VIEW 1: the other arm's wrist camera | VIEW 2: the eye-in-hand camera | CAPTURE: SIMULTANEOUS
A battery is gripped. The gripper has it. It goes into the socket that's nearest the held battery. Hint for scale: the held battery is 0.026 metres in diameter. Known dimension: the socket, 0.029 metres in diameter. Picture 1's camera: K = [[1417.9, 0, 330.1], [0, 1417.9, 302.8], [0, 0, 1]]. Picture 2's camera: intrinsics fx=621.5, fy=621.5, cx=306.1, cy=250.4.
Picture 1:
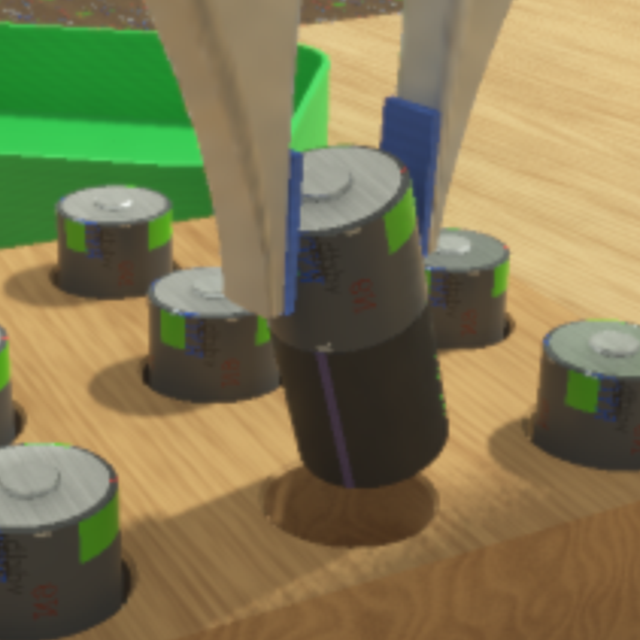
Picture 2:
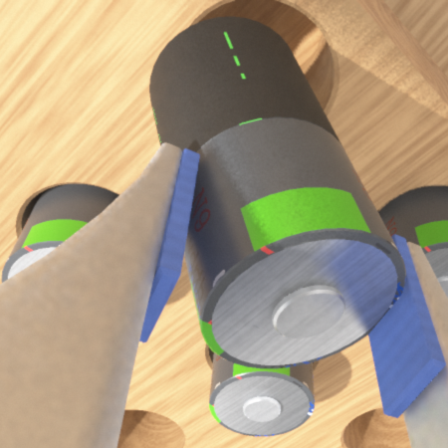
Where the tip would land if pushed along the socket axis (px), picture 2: (228, 65)
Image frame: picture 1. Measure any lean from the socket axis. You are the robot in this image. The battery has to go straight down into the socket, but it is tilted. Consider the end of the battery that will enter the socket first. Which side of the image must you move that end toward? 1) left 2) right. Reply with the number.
1
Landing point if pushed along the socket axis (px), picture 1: (371, 484)
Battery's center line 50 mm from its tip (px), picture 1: (323, 187)
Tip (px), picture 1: (373, 437)
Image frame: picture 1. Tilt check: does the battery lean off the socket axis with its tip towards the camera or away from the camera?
Away
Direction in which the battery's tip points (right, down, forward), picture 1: [0.17, 0.80, 0.57]
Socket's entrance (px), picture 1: (349, 497)
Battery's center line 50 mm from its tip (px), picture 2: (307, 308)
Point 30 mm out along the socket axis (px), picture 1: (355, 336)
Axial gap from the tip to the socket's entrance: 9.3 mm
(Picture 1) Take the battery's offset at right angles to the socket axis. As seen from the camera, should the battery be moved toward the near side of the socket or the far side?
near
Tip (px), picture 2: (225, 87)
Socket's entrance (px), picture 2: (258, 78)
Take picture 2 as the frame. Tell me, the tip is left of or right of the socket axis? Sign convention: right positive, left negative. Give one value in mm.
-5.6
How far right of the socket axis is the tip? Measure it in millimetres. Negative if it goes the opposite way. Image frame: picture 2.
-5.6
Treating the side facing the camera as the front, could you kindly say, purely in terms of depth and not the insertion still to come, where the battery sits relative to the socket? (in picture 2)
In front of it
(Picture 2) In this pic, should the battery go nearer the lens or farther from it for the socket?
Farther
